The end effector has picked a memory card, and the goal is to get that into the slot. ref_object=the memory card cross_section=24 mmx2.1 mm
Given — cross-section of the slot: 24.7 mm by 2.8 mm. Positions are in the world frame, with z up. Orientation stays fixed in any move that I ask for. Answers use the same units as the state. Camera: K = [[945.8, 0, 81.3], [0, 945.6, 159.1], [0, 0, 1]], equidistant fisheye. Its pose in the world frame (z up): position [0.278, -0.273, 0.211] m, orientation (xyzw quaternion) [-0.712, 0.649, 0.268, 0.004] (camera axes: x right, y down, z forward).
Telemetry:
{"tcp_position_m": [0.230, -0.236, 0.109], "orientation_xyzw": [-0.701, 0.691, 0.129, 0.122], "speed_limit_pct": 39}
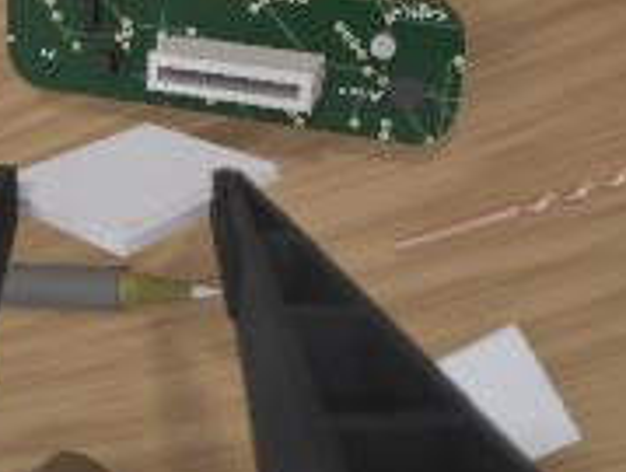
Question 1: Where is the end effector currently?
[0.230, -0.236, 0.109]
